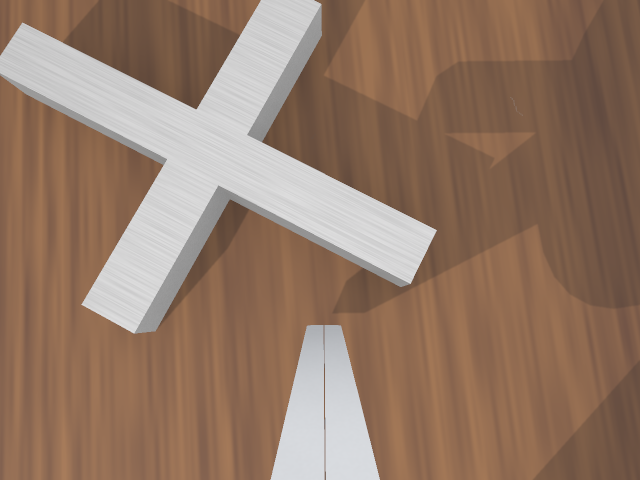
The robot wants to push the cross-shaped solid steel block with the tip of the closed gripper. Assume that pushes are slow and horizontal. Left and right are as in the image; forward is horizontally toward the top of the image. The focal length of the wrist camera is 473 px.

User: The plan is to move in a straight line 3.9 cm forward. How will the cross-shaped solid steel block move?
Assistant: It slides, and turns counterclockwise by about 15° (seen from above).

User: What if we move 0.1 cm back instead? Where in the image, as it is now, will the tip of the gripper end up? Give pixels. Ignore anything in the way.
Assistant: (324, 337)

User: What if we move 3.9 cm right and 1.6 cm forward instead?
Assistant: (474, 269)
